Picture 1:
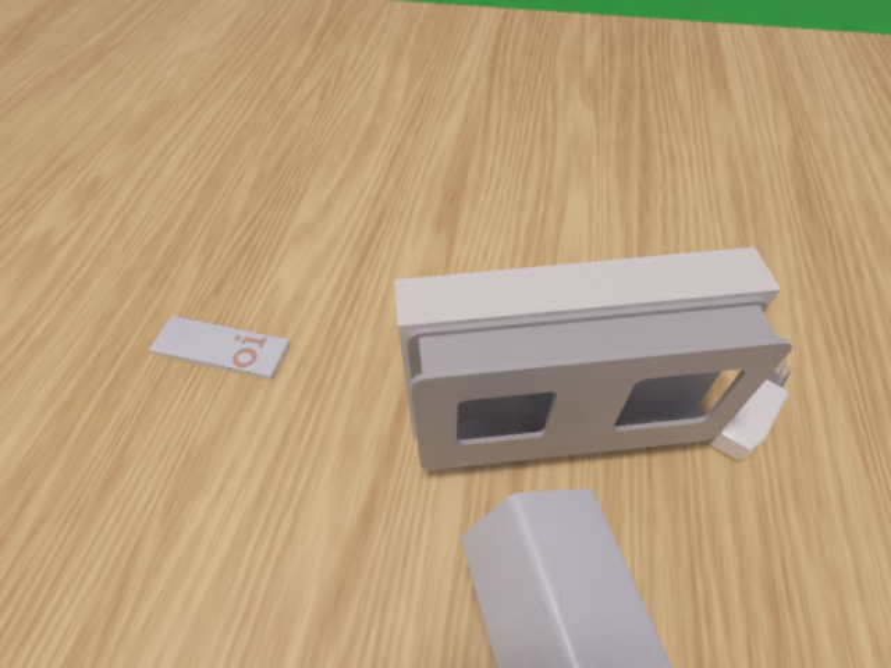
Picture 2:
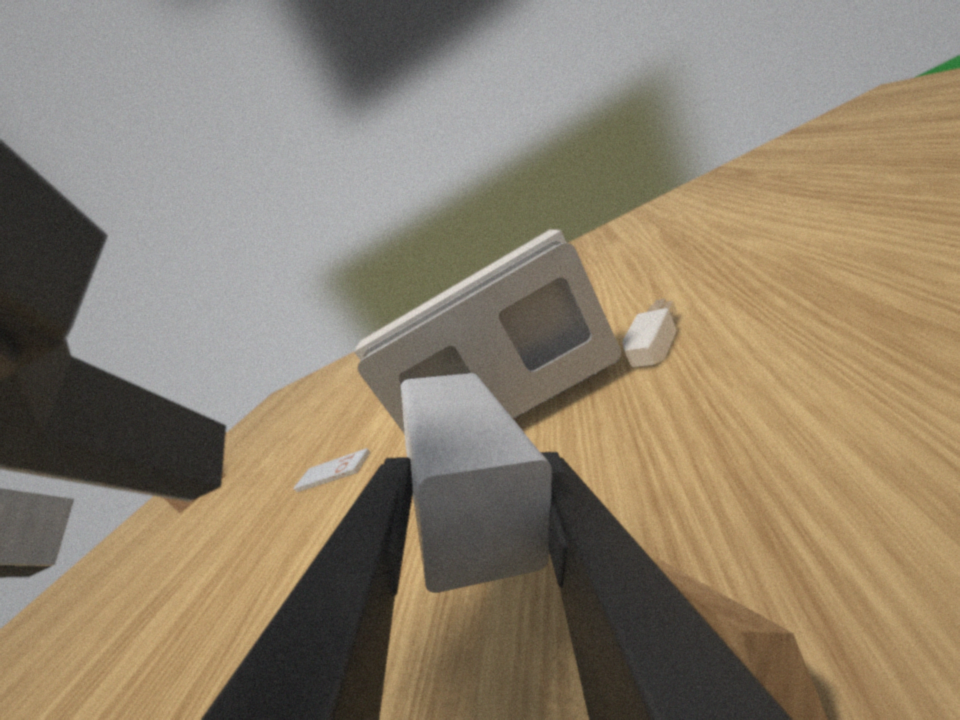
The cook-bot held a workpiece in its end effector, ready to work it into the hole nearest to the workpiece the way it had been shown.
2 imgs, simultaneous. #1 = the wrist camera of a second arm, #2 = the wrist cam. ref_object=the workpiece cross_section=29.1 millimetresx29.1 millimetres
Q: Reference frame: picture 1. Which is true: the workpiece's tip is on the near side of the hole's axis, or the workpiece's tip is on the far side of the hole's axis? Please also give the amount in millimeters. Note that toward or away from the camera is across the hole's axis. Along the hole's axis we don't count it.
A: 1.3 mm to the near side

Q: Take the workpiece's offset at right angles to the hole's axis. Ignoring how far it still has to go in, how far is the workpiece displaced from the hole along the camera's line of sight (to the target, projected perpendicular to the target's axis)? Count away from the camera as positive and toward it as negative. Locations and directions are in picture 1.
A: -1.3 mm

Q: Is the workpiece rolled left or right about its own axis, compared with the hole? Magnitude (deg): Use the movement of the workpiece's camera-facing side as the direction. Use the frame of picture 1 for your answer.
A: 28.7° right

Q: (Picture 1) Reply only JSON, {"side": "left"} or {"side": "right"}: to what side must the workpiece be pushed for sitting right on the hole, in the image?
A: {"side": "left"}

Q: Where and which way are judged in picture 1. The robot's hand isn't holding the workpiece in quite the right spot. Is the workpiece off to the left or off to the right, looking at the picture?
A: It's off to the right.

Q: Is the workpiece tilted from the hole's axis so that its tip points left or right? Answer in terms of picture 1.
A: left
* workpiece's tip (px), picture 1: [525, 514]
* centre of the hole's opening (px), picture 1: [504, 420]
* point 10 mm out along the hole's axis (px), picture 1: [509, 450]
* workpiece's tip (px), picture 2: [442, 413]
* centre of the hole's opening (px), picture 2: [441, 385]
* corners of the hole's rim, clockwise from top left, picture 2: [395, 376], [452, 343], [485, 395], [430, 425]
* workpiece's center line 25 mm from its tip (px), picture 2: [454, 442]
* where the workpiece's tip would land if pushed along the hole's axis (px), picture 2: [441, 382]
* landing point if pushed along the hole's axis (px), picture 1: [507, 417]

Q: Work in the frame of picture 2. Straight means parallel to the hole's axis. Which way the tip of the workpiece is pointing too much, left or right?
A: It points too much to the left.

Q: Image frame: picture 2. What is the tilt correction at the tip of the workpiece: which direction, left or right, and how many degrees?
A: Right, 7.8°

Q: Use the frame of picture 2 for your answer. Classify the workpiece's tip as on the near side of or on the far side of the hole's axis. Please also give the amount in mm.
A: 1.6 mm to the near side
